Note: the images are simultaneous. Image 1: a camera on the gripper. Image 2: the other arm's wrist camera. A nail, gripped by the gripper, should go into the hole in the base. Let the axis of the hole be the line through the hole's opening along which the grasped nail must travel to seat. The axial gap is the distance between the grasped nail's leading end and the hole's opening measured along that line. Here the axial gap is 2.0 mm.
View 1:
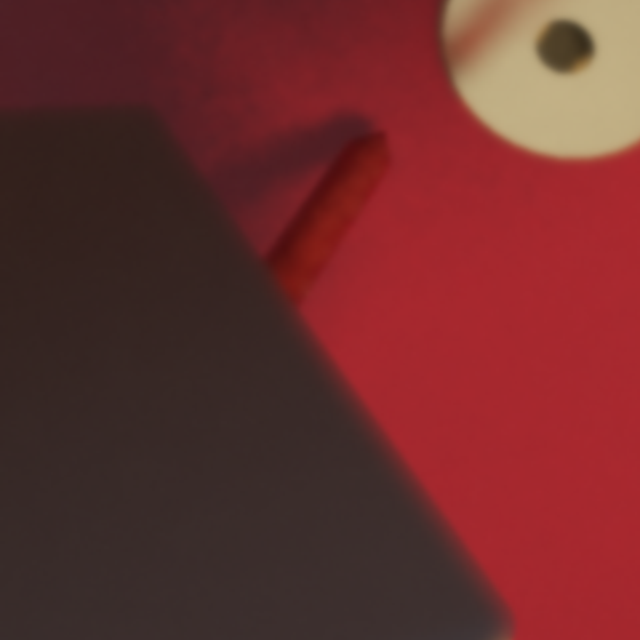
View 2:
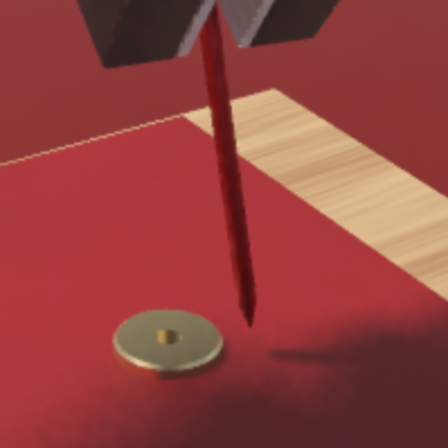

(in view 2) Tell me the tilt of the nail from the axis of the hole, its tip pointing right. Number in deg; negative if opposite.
8

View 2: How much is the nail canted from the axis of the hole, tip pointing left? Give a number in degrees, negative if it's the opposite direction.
-8

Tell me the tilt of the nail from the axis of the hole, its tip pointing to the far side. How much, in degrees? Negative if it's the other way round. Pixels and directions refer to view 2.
1

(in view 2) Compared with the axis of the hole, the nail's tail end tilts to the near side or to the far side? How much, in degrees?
Near side, 1°

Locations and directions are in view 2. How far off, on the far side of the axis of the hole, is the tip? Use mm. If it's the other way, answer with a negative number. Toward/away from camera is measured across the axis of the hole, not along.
0

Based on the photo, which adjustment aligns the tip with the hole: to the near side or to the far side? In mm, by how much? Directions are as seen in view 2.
0 mm

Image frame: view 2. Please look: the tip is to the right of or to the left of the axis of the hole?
Right

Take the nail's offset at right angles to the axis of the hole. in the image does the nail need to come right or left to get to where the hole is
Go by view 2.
left
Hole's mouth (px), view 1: (565, 47)
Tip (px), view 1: (383, 133)
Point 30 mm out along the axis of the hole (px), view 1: (336, 363)
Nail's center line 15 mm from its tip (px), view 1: (299, 255)
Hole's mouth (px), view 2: (167, 336)
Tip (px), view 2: (250, 326)
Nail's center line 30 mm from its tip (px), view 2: (218, 91)
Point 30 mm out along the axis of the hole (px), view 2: (171, 101)
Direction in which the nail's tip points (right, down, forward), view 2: [0.19, 0.85, 0.49]
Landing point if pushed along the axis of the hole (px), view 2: (249, 341)
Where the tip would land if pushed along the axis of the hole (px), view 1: (397, 116)

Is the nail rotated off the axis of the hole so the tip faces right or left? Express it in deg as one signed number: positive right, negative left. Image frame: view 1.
-7

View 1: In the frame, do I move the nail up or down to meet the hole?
up
